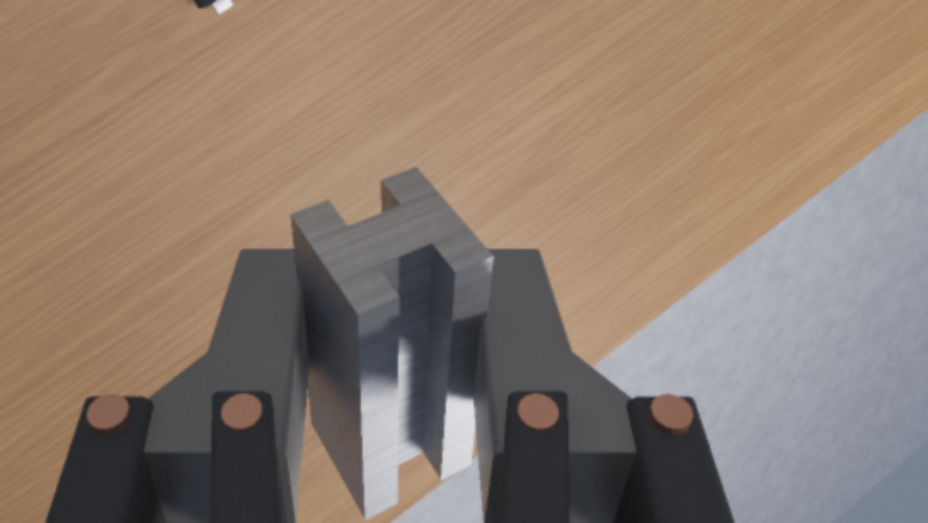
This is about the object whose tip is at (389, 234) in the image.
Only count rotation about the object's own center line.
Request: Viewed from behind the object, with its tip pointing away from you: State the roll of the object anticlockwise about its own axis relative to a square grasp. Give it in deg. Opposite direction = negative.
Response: -29
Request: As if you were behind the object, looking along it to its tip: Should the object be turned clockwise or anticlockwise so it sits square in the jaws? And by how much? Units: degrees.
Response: 29° anticlockwise
